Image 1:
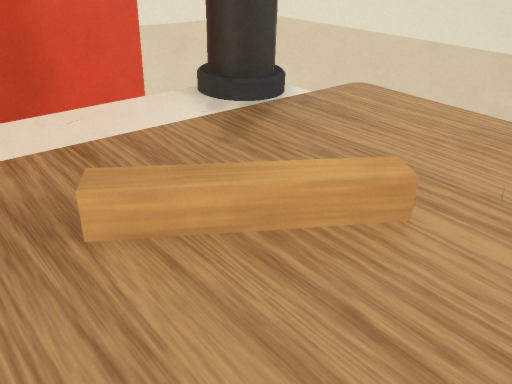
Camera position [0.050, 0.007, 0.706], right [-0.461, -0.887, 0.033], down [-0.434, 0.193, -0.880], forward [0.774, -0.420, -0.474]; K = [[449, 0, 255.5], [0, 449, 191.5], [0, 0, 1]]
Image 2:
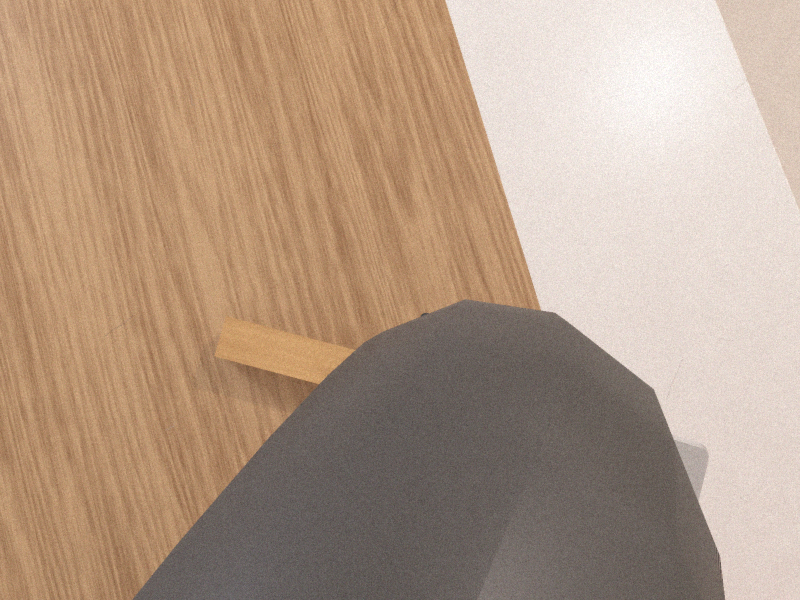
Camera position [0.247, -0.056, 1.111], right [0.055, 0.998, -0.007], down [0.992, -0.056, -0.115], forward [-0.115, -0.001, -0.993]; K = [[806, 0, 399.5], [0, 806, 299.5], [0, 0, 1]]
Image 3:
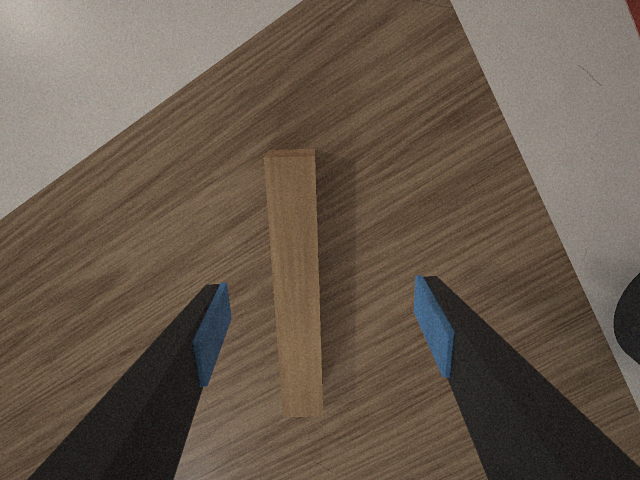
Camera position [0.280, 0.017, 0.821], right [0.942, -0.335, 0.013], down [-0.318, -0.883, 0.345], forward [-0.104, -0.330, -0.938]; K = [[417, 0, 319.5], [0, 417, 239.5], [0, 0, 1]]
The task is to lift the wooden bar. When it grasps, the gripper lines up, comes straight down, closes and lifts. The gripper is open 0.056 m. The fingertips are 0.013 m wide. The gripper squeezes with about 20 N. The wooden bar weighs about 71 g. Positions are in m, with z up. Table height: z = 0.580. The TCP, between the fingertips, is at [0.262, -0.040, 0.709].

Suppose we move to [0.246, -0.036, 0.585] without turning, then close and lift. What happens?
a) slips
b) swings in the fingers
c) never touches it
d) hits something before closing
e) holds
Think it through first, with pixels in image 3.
Open fingertips: [241, 200] and [337, 197]
Their height above the table: 0.005 m
Way in: clear.
The fingers overlap it by 0.022 m from their tips.
Width at the pads: 0.025 m
Once gripped, the pads press on it head-on.
Weight: about 71 g
Center of mass: [297, 291], 0.056 m horizontally from the middle of where it's gripped
The pads can hold that.
Answer: e

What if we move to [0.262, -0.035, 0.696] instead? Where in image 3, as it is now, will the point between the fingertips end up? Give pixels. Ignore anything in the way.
[316, 266]

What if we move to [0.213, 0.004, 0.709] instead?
[106, 217]

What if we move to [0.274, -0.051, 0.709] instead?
[371, 315]

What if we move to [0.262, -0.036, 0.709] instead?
[317, 286]

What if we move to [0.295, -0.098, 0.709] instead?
[471, 409]

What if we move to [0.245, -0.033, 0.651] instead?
[278, 231]
